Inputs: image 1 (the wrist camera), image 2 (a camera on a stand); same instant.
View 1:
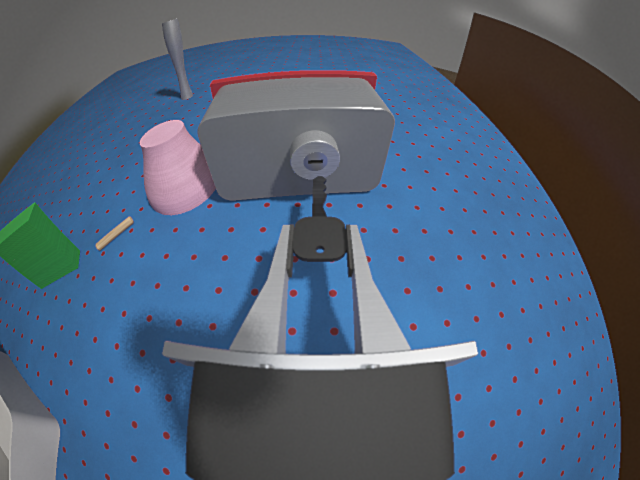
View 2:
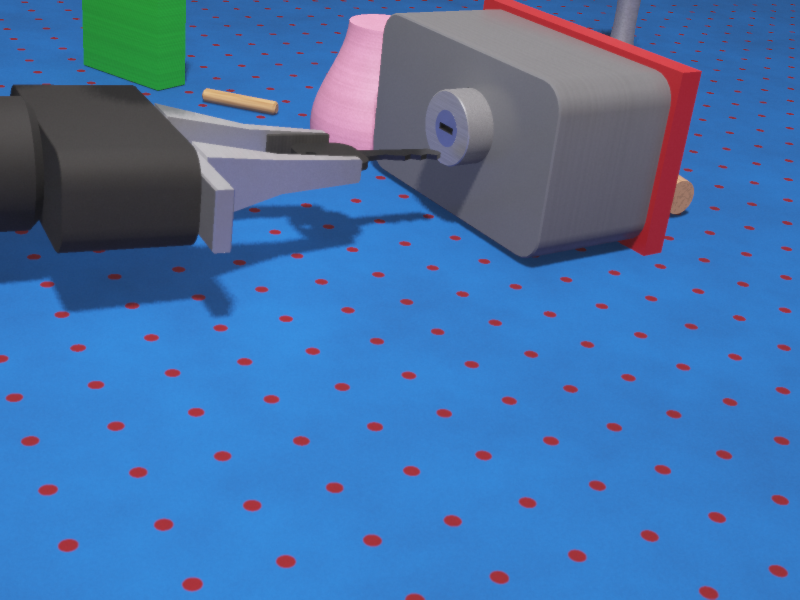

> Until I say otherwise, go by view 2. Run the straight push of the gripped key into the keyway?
No. Tilt the gripped key's rear end 5 degrees down in the image and 5 degrees towards the camera, pivoting on its tip. Shift the gripped key 9.4 mm up in the image and 1.2 mm towards the camera. Then guide it straight in.
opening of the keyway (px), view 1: (315, 161)
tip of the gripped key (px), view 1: (319, 177)
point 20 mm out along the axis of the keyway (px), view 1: (319, 184)
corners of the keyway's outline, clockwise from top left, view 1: (307, 160), (323, 159), (323, 163), (307, 163)
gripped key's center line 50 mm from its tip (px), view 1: (319, 245)
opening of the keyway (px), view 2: (446, 128)
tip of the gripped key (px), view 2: (439, 154)
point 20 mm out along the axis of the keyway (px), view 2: (402, 133)
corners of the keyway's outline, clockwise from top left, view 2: (439, 121), (453, 128), (452, 135), (439, 128)
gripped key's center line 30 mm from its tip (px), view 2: (368, 156)
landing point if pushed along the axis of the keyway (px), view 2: (446, 153)
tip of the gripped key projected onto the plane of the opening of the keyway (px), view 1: (319, 173)
